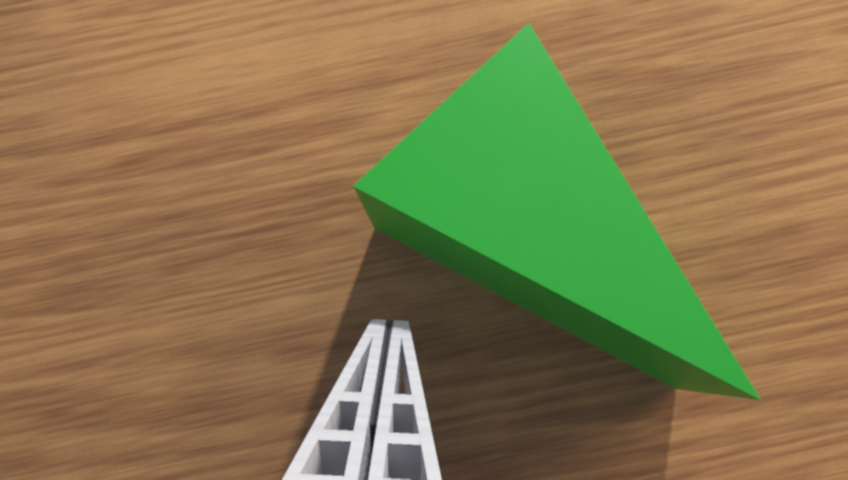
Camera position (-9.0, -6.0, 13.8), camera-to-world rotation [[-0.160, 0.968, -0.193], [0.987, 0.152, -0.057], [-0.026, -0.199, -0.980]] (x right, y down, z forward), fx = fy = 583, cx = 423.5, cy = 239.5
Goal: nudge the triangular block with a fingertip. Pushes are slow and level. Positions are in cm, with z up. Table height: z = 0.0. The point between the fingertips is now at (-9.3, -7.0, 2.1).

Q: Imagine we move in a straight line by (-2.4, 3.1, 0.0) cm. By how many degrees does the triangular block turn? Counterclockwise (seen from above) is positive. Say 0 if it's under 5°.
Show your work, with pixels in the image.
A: The push goes from (390, 333) to (559, 239).
In the image, it goes mostly right.
The center of mass is at (526, 217). Projected to the push's height, it's at (528, 213).
The push's line passes below the center of mass.
Pushing right, below the center of mass, turns it counterclockwise.
Answer: 27
